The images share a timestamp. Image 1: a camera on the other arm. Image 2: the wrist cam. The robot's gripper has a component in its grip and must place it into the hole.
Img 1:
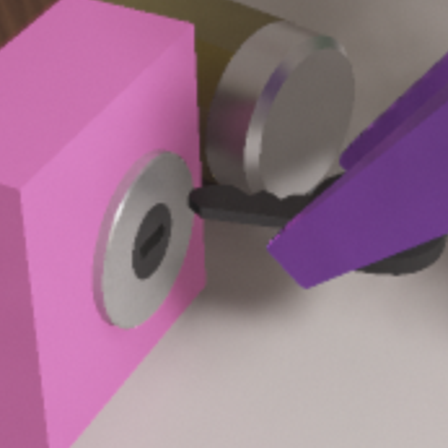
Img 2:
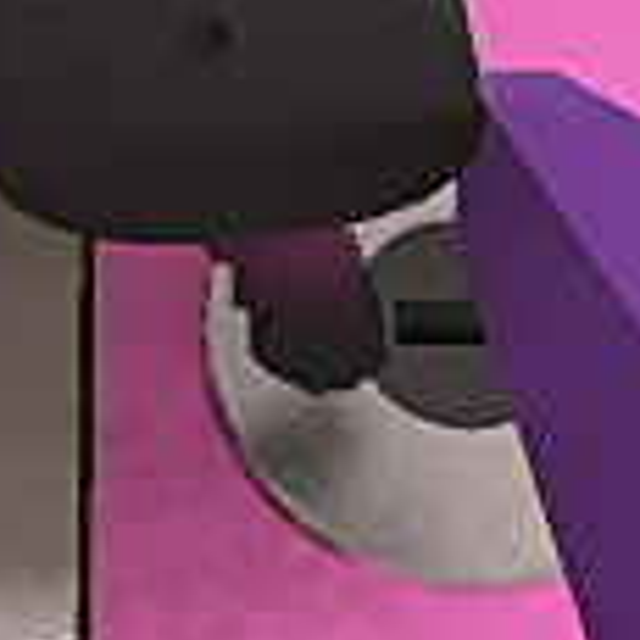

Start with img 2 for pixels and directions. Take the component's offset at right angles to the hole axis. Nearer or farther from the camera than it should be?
nearer
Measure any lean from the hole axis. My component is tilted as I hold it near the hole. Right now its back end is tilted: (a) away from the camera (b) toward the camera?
b
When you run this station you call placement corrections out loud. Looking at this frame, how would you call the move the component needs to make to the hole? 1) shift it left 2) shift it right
2
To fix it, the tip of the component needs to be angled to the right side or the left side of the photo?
It needs to be angled to the left side.
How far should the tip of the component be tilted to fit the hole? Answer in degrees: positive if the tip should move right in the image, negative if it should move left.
-13°
